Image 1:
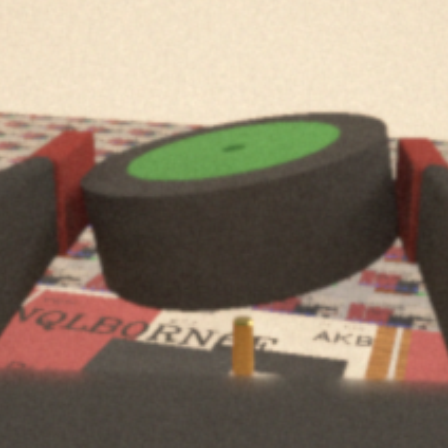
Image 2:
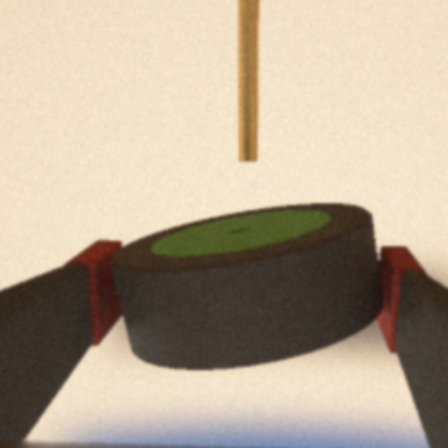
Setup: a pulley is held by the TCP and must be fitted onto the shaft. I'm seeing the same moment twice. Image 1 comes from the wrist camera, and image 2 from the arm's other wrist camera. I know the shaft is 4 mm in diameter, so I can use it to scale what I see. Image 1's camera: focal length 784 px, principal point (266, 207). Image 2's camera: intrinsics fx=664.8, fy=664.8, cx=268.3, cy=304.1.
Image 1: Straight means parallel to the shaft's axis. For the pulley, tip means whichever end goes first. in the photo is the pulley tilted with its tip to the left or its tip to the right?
right
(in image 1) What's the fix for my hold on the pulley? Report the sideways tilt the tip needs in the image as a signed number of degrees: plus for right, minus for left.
-10°
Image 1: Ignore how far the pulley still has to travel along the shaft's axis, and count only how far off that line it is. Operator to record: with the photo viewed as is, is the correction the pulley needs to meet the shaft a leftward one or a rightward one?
Leftward
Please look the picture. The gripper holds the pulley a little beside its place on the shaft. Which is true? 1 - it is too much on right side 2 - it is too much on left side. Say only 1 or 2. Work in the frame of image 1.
1
